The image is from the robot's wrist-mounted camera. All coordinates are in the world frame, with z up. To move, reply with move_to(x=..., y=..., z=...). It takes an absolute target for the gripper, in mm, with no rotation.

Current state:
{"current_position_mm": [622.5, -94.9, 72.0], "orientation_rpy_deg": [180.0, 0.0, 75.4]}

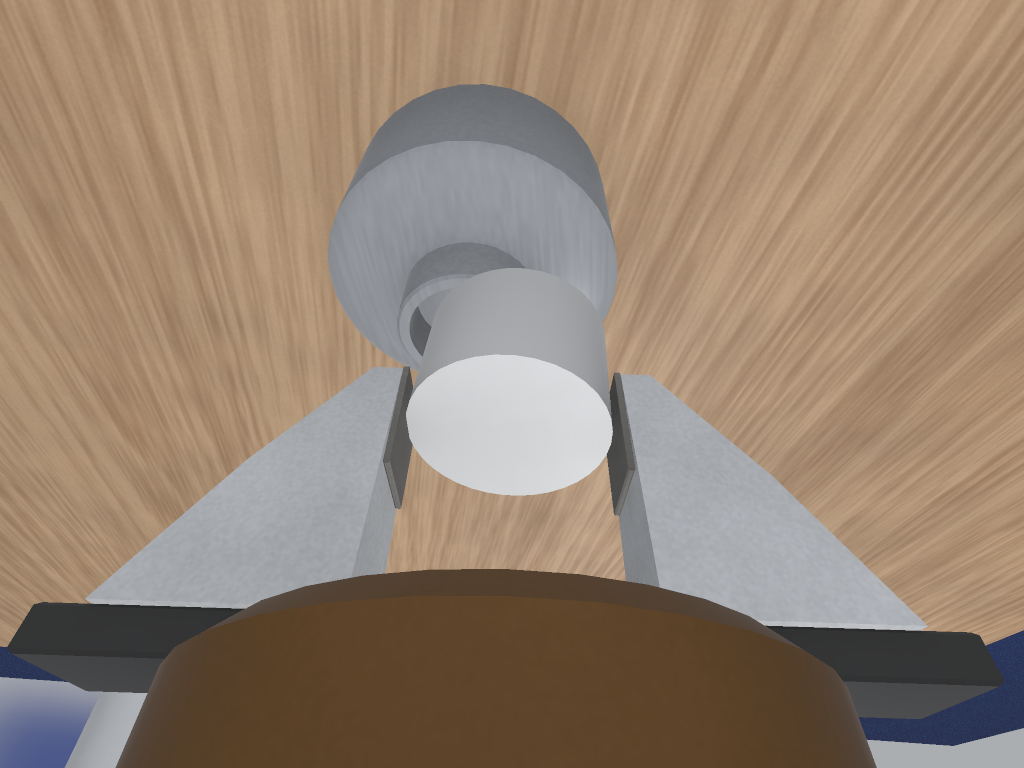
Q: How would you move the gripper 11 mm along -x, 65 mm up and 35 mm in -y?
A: move_to(x=611.5, y=-129.9, z=137.0)
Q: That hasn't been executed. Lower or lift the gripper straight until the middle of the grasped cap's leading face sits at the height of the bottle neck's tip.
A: move_to(x=622.5, y=-94.9, z=67.0)
